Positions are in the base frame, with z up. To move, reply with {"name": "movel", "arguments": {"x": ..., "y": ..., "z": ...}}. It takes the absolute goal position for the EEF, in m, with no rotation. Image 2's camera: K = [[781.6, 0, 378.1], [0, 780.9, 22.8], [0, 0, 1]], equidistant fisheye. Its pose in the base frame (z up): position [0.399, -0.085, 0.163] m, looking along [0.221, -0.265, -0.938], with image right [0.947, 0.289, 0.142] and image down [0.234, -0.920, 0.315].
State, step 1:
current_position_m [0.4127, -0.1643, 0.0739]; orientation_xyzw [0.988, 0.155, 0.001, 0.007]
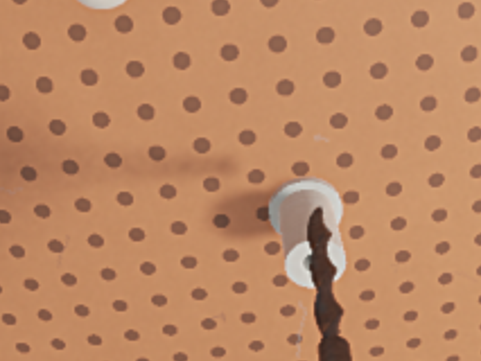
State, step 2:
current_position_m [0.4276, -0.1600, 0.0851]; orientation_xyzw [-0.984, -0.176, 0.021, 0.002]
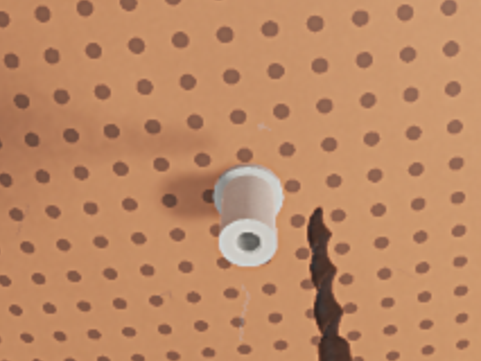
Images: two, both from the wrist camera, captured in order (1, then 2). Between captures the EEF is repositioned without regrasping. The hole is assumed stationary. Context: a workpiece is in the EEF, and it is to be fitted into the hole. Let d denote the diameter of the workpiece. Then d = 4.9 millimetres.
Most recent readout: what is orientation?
[-0.984, -0.176, 0.021, 0.002]
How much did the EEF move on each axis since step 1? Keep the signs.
[0.0149, 0.0043, 0.0112]
